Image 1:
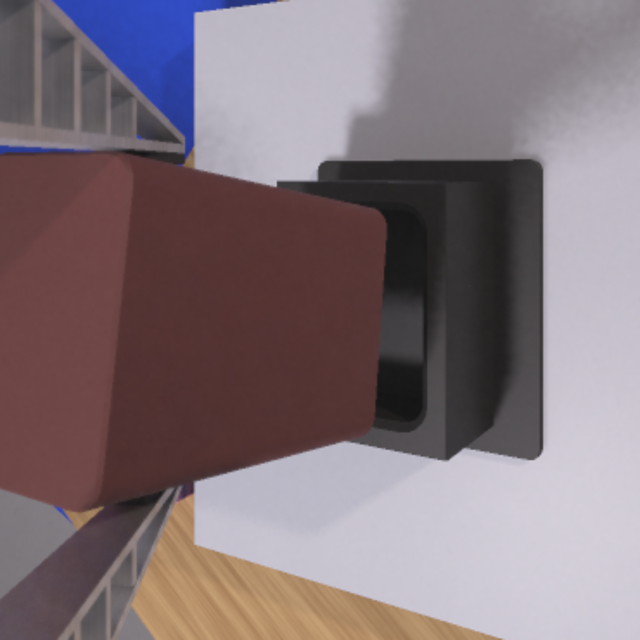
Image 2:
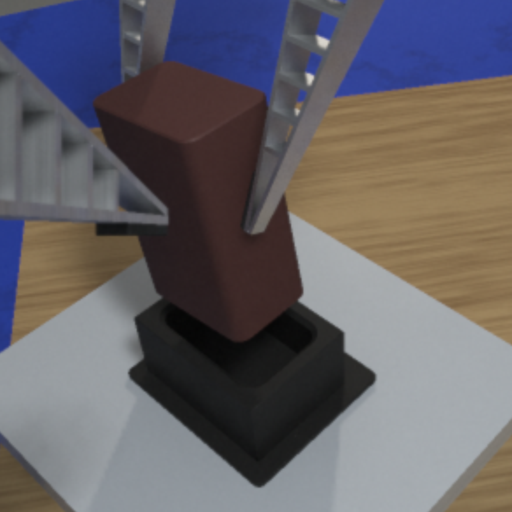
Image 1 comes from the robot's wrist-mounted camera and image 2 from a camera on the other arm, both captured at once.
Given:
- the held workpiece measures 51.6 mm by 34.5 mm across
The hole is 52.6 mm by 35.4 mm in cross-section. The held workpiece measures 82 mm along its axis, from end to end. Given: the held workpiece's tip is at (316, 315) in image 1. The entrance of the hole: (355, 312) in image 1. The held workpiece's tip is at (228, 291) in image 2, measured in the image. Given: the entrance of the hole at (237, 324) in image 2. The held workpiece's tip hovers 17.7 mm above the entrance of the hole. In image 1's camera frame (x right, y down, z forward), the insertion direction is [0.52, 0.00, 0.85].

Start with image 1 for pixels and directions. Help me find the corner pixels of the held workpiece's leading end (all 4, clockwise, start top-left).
(268, 207), (386, 210), (372, 437), (251, 414)
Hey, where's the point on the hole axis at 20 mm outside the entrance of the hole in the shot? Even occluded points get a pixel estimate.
(314, 325)
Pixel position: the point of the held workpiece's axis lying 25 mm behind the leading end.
(254, 316)
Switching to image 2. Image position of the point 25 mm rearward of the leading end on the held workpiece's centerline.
(214, 238)
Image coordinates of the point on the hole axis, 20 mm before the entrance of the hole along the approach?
(232, 288)
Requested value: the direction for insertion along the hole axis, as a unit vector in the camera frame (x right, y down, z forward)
[0.04, 0.73, 0.68]
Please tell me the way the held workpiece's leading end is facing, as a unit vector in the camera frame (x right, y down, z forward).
[0.14, 0.78, 0.60]
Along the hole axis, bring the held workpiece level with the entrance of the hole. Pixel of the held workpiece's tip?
(232, 322)
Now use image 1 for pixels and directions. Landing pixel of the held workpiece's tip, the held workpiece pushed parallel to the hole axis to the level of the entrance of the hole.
(353, 305)
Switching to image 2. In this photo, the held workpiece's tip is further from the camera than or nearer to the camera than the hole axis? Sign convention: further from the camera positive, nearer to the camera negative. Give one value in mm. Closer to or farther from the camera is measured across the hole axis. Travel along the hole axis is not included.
1.2
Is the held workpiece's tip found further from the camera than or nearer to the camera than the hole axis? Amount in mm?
further, 1.2 mm
